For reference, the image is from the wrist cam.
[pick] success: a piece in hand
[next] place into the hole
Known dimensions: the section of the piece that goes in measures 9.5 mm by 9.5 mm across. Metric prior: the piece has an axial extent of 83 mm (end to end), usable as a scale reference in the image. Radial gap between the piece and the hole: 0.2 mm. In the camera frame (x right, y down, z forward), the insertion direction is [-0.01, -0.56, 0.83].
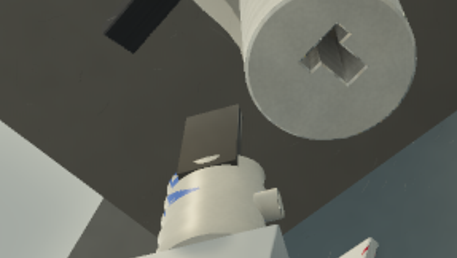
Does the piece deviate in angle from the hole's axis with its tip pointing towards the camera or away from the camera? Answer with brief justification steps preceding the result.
If it were straight, the piece would be seen about 30° from end-on
It's seen about 24° from end-on
Its rear end leans 30 - 24 = 6° towards the camera, so its tip points away from the camera
=> Away

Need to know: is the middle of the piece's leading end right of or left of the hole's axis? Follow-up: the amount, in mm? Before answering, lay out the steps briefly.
Tip at (220, 133), hole at (338, 59)
Gap along the axis ≈ 13.1 mm
Pushed straight in, it lands at (219, 99)
Its miss has a component of 123.0 px left
Scale that way ≈ 5.39 px/mm
Offset = 123.0 / 5.39 = 22.8 mm
=> Left, 22.8 mm

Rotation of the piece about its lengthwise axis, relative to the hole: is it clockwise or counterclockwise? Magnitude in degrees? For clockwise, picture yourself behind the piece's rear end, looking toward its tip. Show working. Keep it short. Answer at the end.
Across its tip, its midline runs from (195, 139) to (244, 127)
Matched to the hole, that would run from (203, 150) to (237, 116)
So it's rolled about 33° clockwise
=> Clockwise, 33 degrees

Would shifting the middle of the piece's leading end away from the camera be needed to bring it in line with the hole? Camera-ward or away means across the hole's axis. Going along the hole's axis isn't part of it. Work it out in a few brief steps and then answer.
Tip at (220, 133), hole at (338, 59)
Gap along the axis ≈ 13.1 mm
Pushed straight in, it lands at (219, 99)
Its miss has a component of 21.2 px away from the camera
Scale that way ≈ 4.83 px/mm
Offset = 21.2 / 4.83 = 4.4 mm
=> No

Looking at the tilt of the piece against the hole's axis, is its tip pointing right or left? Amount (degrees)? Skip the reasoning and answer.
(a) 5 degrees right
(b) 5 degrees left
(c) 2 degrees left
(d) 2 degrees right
d

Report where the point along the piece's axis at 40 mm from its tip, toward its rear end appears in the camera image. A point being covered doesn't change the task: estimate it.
(209, 250)

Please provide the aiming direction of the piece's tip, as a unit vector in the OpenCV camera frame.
[0.04, -0.47, 0.88]

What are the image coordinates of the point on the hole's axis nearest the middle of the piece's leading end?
(346, 92)

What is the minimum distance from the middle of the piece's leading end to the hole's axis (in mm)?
23.2 mm
